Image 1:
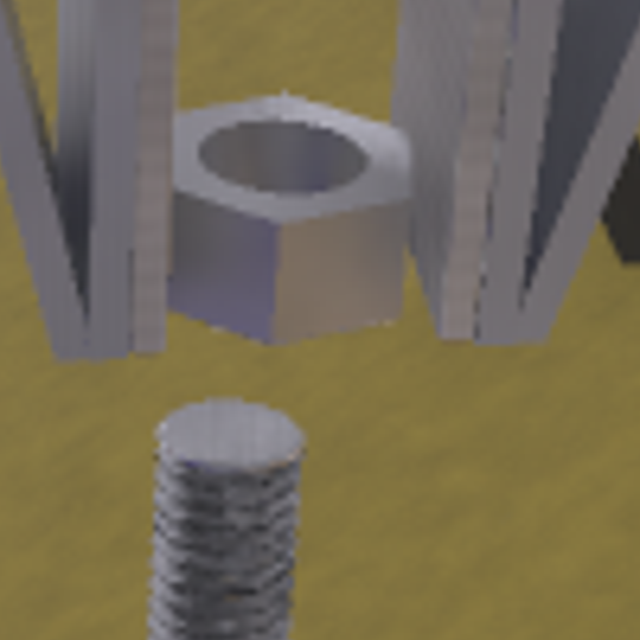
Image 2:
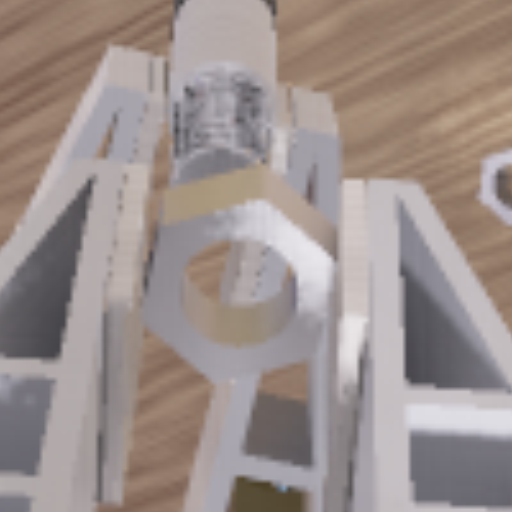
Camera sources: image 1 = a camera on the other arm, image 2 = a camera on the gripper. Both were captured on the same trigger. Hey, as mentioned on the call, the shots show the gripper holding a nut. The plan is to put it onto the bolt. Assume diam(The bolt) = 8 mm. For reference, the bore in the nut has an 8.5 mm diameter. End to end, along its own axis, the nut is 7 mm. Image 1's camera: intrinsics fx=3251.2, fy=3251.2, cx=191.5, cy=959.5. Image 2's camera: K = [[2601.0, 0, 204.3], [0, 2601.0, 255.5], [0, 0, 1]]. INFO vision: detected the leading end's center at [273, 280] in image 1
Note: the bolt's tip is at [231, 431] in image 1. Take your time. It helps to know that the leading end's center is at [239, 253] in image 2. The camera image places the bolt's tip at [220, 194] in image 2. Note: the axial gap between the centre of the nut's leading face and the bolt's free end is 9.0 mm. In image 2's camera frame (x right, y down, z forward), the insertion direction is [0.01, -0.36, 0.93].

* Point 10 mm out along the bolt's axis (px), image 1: [241, 253]
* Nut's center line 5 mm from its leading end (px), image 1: [280, 189]
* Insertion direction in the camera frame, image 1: [-0.05, 0.81, 0.58]
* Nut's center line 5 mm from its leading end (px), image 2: [239, 282]
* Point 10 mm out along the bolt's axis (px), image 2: [219, 241]
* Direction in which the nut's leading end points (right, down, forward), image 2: [0.02, -0.41, 0.91]
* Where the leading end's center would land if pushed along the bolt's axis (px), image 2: [239, 210]
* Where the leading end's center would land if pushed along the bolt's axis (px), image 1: [263, 440]
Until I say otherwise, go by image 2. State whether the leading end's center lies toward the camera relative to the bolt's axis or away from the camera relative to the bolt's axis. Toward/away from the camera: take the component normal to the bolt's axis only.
Away
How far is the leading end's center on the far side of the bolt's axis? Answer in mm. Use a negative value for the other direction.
1.2
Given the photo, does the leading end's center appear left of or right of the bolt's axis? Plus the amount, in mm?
1.5 mm right
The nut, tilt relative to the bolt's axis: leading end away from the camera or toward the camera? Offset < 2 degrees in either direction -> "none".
Toward
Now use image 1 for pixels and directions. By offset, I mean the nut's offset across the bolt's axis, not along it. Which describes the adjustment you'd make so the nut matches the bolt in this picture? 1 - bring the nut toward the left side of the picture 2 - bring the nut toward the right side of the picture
1
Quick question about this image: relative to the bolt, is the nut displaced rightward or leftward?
It's displaced rightward.
